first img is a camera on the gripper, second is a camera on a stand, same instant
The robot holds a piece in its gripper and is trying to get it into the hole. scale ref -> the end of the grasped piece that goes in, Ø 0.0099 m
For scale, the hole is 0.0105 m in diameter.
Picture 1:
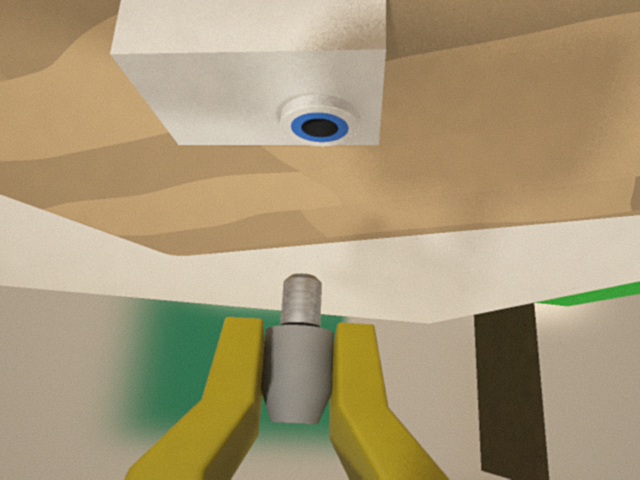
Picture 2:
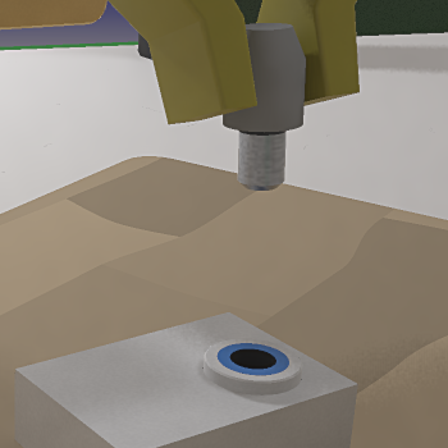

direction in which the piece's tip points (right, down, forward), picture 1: [0.04, -0.93, 0.37]
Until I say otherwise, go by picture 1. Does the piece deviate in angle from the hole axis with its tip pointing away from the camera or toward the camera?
away
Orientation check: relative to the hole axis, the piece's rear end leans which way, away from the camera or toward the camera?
toward
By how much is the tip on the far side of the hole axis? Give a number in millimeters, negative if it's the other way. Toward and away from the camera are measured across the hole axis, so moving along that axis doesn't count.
+0.4
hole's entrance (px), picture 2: (253, 359)
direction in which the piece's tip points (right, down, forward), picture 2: [0.05, 0.95, 0.30]
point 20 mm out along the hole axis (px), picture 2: (260, 280)
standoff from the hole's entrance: 42.8 mm
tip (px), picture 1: (303, 277)
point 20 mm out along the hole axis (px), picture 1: (316, 194)
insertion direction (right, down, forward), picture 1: [0.04, -0.96, 0.29]
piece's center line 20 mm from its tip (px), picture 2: (263, 96)
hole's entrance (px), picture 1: (319, 128)
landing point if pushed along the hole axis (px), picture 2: (245, 361)
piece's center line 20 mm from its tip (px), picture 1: (298, 357)
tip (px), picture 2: (260, 186)
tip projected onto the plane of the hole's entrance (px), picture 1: (311, 128)
